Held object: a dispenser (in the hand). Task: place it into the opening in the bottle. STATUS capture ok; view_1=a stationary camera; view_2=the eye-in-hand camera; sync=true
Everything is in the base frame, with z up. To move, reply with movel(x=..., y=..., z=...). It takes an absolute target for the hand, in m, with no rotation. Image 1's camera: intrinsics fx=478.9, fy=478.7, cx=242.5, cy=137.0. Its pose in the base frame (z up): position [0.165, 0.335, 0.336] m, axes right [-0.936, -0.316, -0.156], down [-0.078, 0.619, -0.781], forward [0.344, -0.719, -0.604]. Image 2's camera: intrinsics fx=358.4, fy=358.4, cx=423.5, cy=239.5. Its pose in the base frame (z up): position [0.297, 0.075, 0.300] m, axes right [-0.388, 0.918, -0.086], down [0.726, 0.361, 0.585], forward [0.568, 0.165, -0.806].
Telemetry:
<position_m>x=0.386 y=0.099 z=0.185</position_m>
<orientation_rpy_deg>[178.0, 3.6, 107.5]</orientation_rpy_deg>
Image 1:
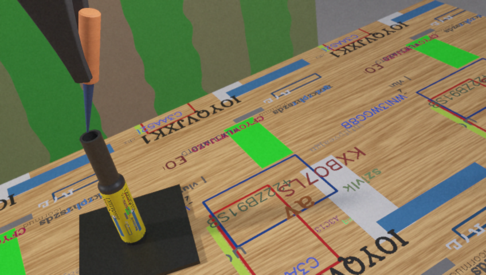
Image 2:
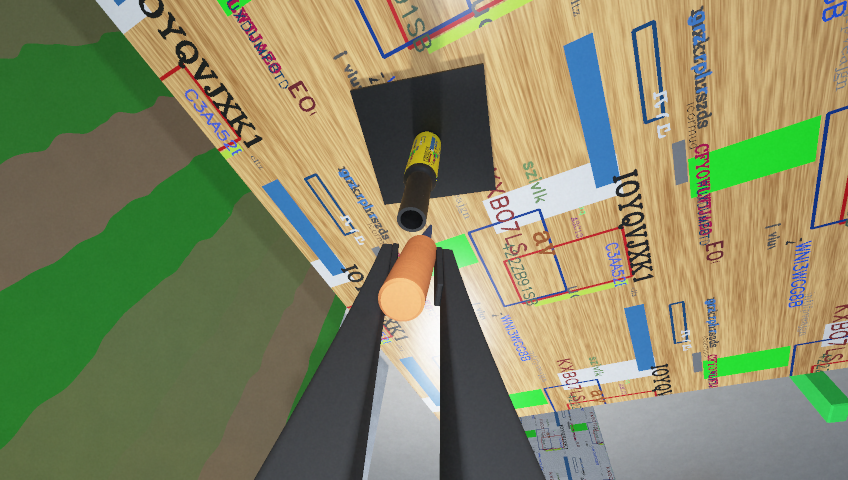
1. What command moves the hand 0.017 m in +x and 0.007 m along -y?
movel(x=0.403, y=0.092, z=0.185)
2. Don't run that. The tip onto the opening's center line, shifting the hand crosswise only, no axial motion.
movel(x=0.395, y=0.090, z=0.185)
